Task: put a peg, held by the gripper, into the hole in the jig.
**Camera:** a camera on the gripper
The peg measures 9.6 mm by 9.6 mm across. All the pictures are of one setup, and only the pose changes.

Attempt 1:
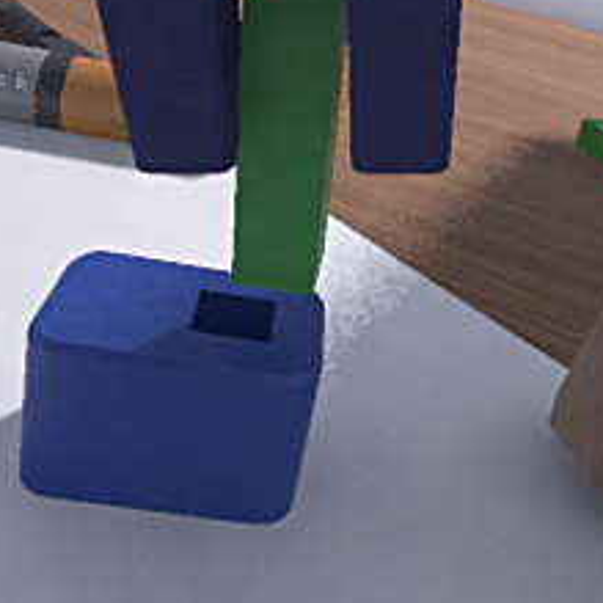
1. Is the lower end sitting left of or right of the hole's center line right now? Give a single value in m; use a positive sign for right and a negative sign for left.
0.0044
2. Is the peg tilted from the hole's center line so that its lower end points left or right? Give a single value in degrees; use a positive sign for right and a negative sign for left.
5.2
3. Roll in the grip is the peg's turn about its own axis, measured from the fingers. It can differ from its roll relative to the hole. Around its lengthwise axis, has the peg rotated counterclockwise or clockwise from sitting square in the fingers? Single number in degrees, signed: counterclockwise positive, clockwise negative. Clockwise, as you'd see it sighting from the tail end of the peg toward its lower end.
-4.9
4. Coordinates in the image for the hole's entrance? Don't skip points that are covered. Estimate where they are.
(234, 315)
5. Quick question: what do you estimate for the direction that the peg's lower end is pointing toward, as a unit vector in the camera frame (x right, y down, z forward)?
[-0.12, 0.87, 0.48]

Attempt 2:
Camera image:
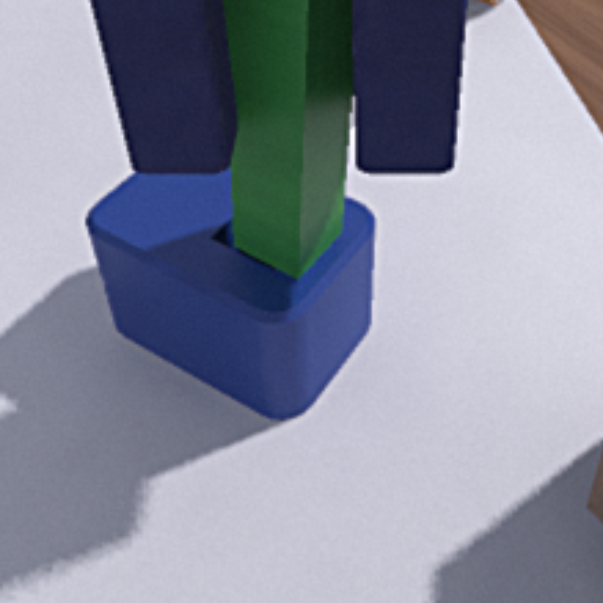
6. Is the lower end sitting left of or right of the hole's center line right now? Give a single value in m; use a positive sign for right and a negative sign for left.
0.0028
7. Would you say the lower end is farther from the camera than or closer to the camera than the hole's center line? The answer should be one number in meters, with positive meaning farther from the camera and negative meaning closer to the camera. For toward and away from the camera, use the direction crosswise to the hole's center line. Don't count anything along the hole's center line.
-0.0024
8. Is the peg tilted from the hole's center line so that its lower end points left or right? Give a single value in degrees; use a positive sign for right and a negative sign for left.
-3.0
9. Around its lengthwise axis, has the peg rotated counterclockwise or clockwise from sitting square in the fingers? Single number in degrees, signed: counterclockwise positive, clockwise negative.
-30.8
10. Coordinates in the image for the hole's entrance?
(265, 229)
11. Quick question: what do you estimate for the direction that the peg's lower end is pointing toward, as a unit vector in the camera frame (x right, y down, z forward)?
[-0.08, 0.73, 0.67]

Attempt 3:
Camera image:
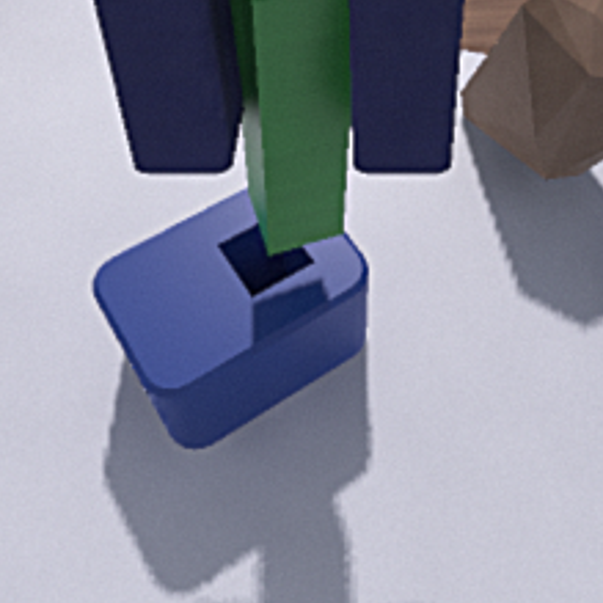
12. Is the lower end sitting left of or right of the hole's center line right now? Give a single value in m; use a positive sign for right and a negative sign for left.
0.0045
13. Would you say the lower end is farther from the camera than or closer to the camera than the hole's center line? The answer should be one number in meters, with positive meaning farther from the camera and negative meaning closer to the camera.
-0.0011
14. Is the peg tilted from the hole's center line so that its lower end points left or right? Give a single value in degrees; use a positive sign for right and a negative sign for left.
-2.6
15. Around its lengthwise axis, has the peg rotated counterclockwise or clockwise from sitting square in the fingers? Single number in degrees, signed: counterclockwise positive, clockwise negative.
20.5
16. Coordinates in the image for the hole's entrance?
(265, 253)
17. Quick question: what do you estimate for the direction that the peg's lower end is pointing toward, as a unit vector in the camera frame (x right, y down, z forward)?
[-0.07, 0.59, 0.80]

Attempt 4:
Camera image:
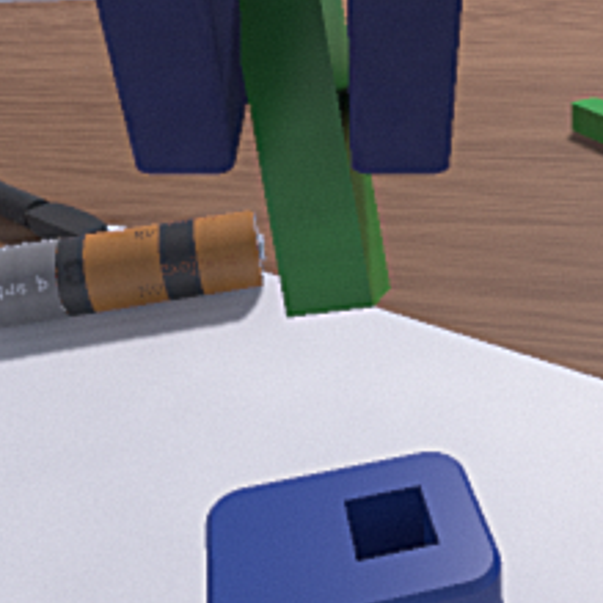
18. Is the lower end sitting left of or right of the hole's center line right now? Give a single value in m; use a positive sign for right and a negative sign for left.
-0.0030
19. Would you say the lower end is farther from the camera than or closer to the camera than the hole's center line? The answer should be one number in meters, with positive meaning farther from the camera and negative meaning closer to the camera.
0.0036
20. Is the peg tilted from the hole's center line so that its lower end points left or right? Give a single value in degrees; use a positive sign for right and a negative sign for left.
3.5
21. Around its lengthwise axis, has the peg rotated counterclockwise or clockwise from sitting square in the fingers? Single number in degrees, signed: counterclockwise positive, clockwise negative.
-12.3
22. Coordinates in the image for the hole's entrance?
(390, 521)
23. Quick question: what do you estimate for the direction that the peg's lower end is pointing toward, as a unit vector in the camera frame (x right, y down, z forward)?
[0.17, 0.98, 0.06]

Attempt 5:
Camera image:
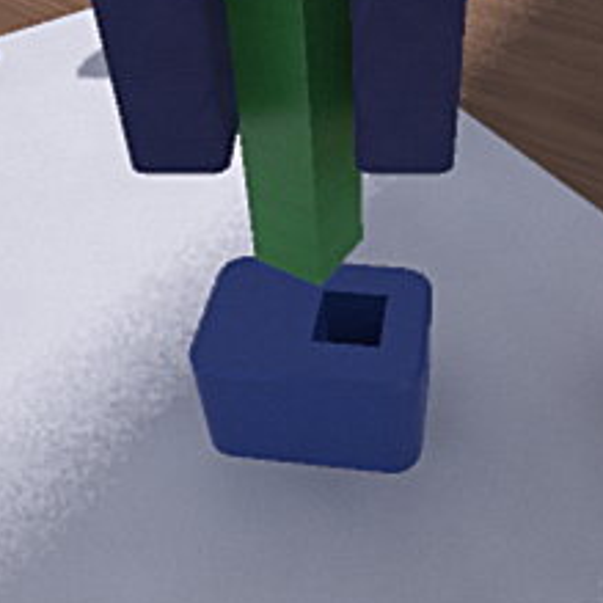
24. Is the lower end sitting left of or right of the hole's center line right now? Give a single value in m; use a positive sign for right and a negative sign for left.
-0.0046
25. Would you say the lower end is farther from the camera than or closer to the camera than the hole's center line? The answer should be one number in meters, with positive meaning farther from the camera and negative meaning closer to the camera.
-0.0061
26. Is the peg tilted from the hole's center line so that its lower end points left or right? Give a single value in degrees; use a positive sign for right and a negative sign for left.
-1.3
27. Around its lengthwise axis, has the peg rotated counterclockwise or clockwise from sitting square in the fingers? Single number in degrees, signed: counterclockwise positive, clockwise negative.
-30.5
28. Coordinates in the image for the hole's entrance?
(350, 317)
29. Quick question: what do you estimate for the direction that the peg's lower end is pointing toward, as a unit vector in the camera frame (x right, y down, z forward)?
[0.01, 0.78, 0.62]

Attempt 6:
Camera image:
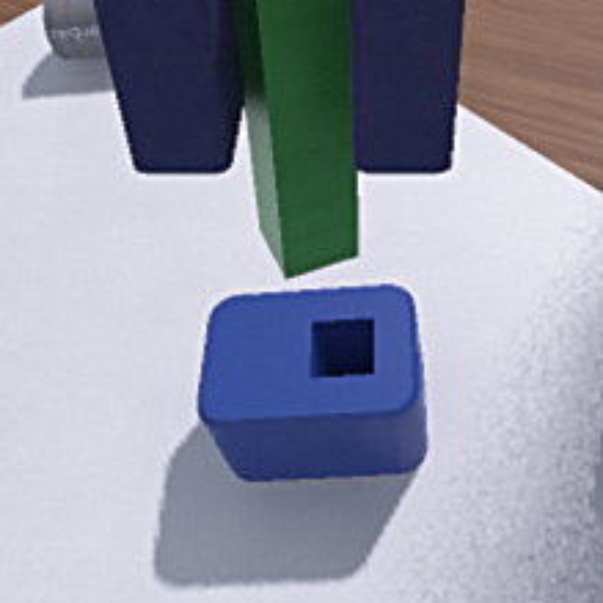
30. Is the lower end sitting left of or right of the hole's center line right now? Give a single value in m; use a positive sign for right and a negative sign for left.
-0.0006
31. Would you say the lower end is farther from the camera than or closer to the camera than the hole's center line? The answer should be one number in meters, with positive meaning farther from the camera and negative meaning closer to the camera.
-0.0022
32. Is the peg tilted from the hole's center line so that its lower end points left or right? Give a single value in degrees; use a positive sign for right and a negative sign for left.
-8.3
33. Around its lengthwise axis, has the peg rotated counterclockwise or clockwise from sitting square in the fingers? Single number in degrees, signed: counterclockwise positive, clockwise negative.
24.5
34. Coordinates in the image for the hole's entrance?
(342, 347)
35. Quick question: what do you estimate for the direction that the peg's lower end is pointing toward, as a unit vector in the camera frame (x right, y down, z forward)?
[0.00, 0.75, 0.66]

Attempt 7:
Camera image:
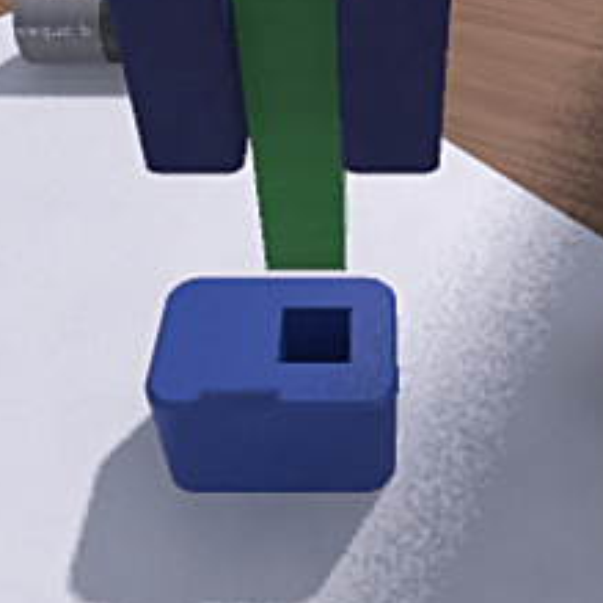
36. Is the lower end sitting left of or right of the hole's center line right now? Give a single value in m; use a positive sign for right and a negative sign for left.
0.0000
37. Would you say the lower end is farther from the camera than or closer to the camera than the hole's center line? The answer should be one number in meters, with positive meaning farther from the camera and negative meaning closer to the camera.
0.0000
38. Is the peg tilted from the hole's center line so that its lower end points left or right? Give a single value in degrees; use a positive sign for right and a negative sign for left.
0.0
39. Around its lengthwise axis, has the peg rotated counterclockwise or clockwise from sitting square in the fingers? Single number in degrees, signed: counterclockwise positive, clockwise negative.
0.0
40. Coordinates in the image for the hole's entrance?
(315, 334)
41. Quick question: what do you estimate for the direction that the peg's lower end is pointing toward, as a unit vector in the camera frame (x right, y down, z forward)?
[0.00, 0.75, 0.66]

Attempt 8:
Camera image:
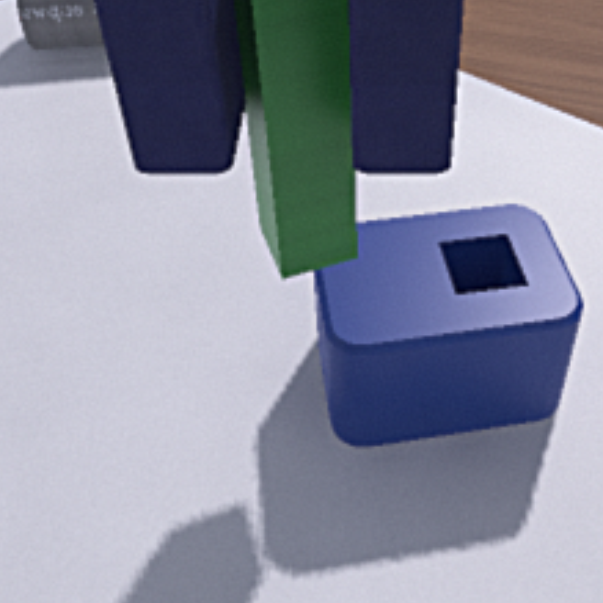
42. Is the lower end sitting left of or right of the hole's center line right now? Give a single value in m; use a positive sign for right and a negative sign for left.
-0.0226
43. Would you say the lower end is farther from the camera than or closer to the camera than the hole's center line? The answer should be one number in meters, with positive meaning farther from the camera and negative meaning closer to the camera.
-0.0049
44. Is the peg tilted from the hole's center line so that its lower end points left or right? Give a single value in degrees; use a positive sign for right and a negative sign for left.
0.0
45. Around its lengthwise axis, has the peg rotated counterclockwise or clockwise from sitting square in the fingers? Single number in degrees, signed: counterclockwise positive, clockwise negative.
21.6
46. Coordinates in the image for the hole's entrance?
(482, 263)
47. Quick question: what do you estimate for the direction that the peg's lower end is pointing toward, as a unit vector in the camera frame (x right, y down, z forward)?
[0.00, 0.75, 0.66]
